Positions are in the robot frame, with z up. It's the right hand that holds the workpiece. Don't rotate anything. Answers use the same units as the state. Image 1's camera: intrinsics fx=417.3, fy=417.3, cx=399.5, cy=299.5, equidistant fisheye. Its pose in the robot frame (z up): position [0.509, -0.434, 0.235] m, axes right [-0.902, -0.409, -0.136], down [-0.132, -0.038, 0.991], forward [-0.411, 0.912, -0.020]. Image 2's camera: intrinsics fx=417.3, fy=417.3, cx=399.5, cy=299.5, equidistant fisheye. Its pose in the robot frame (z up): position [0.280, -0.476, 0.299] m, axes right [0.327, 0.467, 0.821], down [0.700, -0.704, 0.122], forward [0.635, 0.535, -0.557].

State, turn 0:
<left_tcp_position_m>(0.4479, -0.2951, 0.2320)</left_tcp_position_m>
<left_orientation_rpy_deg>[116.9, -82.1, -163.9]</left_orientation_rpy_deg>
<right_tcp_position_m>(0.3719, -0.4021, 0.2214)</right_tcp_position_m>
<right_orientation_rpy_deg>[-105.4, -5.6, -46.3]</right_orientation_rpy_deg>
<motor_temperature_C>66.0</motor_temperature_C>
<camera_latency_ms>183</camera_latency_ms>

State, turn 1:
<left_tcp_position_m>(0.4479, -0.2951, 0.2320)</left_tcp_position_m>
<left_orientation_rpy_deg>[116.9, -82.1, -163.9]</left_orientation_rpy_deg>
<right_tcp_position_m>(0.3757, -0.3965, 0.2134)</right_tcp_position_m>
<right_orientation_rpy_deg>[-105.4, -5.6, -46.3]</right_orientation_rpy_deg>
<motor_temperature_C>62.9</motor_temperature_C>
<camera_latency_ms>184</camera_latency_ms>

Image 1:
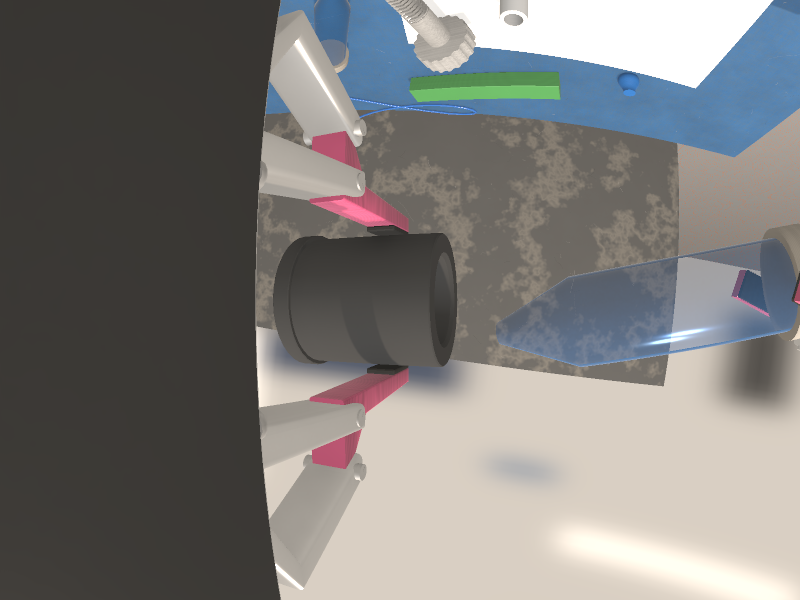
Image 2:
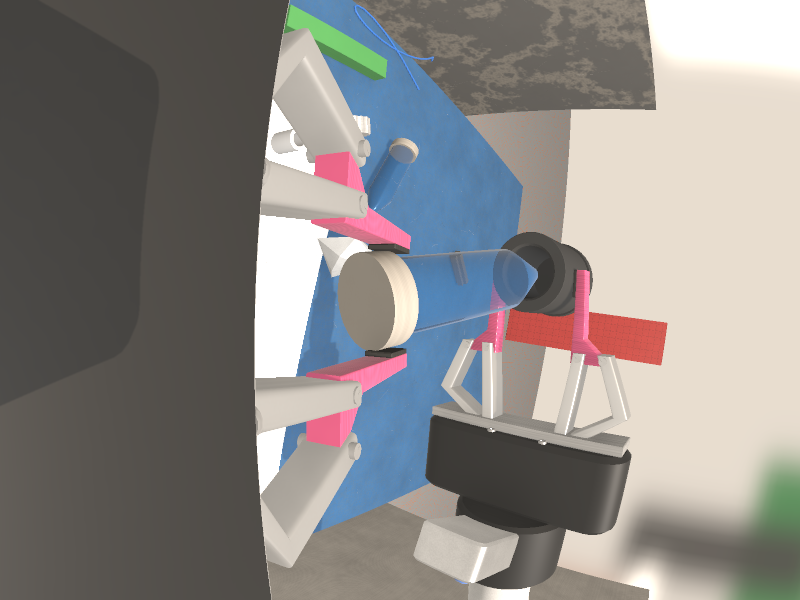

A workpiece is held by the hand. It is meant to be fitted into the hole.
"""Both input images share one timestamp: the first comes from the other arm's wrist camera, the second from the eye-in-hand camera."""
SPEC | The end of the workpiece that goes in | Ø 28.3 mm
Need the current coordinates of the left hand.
(0.4479, -0.2951, 0.2320)
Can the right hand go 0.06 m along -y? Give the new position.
(0.3757, -0.4565, 0.2134)
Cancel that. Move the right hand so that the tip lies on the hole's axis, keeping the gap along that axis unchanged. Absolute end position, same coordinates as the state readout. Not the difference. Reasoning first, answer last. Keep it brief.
Now at (0.3757, -0.3965, 0.2134)
Move by (-0.0007, 0.0028, -0.0110)
x: 0.3757 - 0.0007 = 0.3750
y: -0.3965 + 0.0028 = -0.3937
z: 0.2134 - 0.0110 = 0.2024
=> (0.3750, -0.3937, 0.2024)
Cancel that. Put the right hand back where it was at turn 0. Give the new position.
(0.3719, -0.4021, 0.2214)
